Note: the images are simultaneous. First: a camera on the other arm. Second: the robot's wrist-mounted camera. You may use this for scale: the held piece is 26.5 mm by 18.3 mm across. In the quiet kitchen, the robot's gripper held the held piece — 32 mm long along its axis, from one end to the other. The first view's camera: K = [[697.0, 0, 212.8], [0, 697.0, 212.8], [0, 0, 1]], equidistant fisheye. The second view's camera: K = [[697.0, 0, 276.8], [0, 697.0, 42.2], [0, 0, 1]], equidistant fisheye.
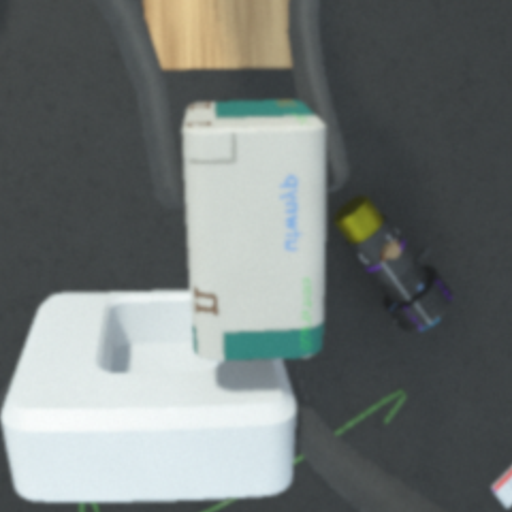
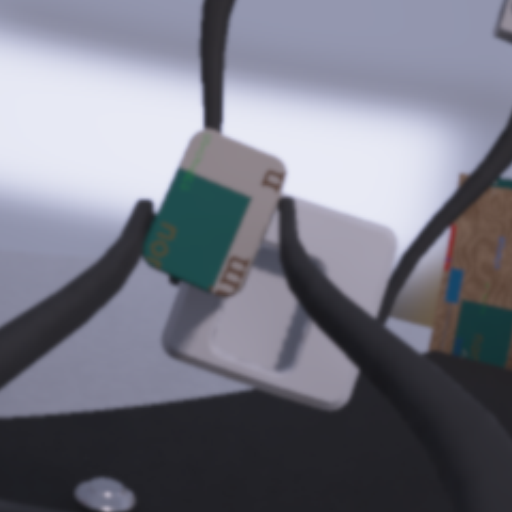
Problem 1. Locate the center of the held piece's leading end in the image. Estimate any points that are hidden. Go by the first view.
(254, 320)

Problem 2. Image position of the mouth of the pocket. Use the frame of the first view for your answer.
(159, 330)

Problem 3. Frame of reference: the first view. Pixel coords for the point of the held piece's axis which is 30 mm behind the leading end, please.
(250, 127)

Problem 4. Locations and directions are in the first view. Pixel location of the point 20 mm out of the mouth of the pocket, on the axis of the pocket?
(154, 222)

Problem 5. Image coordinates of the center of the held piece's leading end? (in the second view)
(222, 227)

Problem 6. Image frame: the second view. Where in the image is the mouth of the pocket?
(268, 307)

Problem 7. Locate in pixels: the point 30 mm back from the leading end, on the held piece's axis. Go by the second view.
(215, 213)

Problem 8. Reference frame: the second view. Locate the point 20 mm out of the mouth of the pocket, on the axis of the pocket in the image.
(269, 306)

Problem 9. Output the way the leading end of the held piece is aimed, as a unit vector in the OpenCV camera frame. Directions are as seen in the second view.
[-0.04, 0.34, 0.94]

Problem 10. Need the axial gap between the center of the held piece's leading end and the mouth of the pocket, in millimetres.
7.9 mm

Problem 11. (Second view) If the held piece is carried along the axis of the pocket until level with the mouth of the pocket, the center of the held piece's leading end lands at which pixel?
(224, 232)

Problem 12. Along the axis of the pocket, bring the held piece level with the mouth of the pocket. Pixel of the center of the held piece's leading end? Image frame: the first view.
(253, 364)

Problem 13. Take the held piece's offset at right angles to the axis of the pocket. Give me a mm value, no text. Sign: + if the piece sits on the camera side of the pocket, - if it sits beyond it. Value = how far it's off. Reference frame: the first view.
12.4

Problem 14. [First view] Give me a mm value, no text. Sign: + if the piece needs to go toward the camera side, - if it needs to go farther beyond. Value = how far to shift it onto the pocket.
-12.4

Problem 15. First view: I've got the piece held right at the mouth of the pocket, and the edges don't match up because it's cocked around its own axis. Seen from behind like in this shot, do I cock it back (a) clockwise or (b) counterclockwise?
b

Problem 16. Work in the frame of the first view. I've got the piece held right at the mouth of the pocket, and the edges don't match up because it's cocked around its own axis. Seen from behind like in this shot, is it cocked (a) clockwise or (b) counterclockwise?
a

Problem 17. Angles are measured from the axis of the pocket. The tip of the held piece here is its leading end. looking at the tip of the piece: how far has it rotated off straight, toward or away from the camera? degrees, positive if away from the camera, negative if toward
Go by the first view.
-2°

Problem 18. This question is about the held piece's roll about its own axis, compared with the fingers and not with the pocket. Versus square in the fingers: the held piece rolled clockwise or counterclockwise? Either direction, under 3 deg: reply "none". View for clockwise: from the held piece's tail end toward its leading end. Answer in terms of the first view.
clockwise

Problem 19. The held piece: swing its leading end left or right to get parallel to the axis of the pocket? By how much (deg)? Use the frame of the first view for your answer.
left, 1 deg

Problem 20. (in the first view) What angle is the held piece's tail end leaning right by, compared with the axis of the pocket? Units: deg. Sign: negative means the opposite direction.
-1

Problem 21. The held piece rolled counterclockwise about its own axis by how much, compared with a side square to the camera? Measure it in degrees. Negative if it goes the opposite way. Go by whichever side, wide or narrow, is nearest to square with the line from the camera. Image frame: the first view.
+3

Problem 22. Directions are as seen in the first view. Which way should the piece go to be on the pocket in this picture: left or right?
left

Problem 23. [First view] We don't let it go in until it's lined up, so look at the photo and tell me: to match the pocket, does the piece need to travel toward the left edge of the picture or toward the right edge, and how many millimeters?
Toward the left edge, 15.6 mm
